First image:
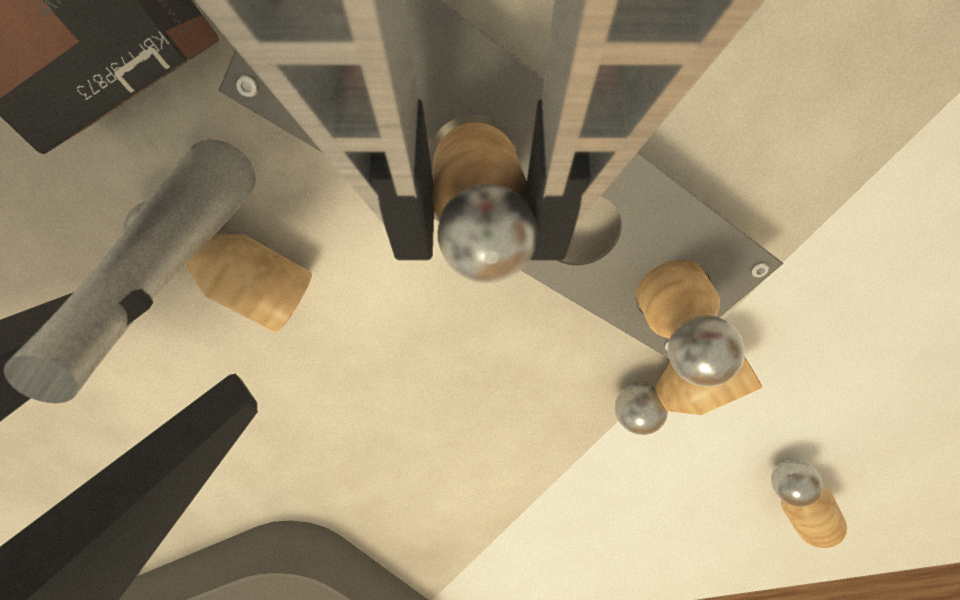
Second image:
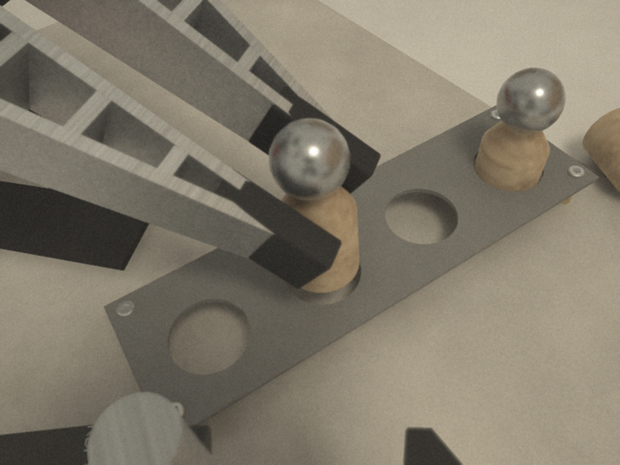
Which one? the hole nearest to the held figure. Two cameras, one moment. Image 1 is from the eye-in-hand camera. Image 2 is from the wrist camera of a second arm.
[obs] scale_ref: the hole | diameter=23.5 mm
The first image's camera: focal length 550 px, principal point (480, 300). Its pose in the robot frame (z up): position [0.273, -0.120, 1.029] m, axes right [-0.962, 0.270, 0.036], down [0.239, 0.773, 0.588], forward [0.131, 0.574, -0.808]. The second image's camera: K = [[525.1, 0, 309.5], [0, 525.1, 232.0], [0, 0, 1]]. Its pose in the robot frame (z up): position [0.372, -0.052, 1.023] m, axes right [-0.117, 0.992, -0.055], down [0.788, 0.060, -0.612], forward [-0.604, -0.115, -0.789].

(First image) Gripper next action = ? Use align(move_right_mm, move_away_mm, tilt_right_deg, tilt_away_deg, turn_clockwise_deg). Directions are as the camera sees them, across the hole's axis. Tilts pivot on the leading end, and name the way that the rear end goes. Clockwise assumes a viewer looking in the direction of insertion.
align(-0.5, -0.1, -2, 3, 0)
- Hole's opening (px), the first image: (472, 159)
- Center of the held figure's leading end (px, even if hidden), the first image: (475, 164)
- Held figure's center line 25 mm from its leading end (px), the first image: (481, 202)
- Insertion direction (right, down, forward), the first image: [-0.04, -0.59, 0.81]
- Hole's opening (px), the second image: (322, 270)
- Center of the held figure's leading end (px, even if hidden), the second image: (322, 263)
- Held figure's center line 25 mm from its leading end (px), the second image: (315, 205)
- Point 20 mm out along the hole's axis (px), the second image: (319, 230)
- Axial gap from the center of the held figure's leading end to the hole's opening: 3.5 mm
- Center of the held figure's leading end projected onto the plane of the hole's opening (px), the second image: (323, 269)
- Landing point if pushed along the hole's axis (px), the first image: (474, 159)
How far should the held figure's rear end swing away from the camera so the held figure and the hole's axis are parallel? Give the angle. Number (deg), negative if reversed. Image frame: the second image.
-3
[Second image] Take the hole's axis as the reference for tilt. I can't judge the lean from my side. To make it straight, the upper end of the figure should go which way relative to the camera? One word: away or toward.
toward
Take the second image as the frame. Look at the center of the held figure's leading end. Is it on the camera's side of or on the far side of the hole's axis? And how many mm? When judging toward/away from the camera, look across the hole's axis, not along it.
0.4 mm to the far side
